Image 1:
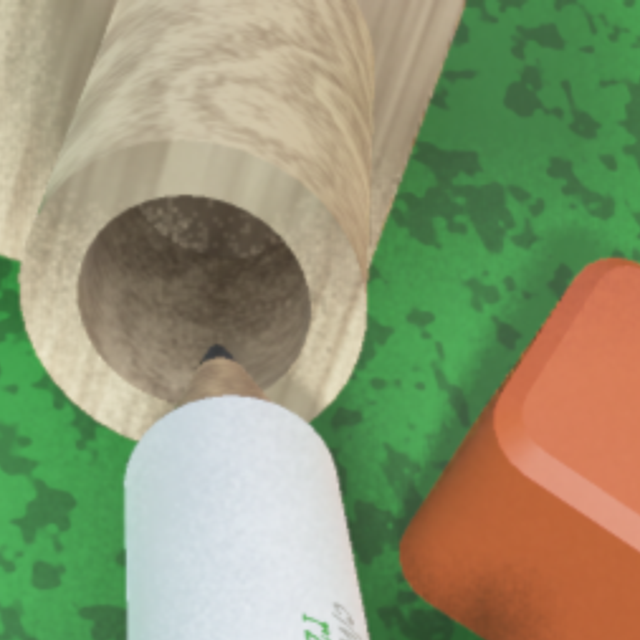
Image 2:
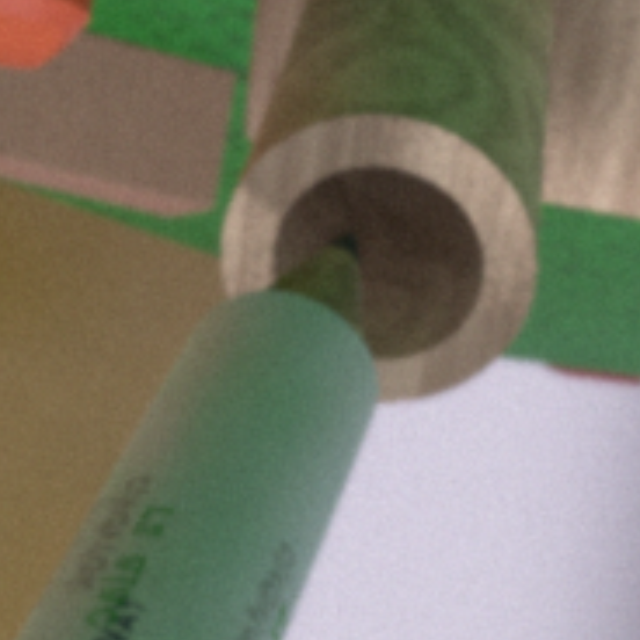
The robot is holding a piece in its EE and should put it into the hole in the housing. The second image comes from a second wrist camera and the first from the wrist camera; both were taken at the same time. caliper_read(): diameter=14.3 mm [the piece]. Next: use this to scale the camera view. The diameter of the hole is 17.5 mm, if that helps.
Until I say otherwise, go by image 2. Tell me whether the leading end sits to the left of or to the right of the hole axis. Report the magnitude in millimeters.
Left, 2.8 mm
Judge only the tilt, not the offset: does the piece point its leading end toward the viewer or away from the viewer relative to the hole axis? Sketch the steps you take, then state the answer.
If it were straight, the piece would be seen about 26° from end-on
It's seen about 30° from end-on
Its rear end leans 30 - 26 = 4° away from the viewer, so its leading end points toward the viewer
Answer: Toward
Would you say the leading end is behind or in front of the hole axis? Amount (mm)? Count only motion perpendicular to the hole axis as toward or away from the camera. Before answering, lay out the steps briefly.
Image 2: leading end at (349,239), hole at (378,266)
Image 1: leading end at (217,352), hole at (195,304)
Let g be the gap along the axis, d the offset away from image 2's camera, and s the offset to the right in image 2
s ≈ -2.8 mm
In image 2 it looks -1.6 mm out along the axis: 0.45 g + 0.89 d + 0.02 s = -1.6
In image 1 it looks 3.2 mm out along the axis: 0.42 g - 0.89 d - 0.16 s = 3.2
Solving: g = 1.4 mm, d = -2.4 mm
Answer: In front, 2.4 mm
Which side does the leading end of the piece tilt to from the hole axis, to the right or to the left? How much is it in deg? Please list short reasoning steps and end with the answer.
Leading end at (349,239)
30 mm back along its center line: (251,440)
If it were straight, that would be at (301,433)
The difference has a component of 46.9 px to the left
At about 14.65 px/mm, that's 46.9 / 14.65 = 3.2 mm
Its rear end leans asin(3.2 / 30) = 6° that way, so its leading end points to the right
Answer: Right, 6°
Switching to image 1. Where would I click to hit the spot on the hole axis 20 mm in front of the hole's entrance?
(171,426)
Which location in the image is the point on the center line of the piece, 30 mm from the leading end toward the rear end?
(238,551)
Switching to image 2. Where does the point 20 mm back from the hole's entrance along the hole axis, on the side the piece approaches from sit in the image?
(351,388)
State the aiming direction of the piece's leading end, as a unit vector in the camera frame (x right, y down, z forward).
[0.22, -0.61, 0.76]
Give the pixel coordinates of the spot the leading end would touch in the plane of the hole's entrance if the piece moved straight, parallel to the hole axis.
(351,231)
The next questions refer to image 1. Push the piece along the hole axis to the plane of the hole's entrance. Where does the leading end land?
(218,344)
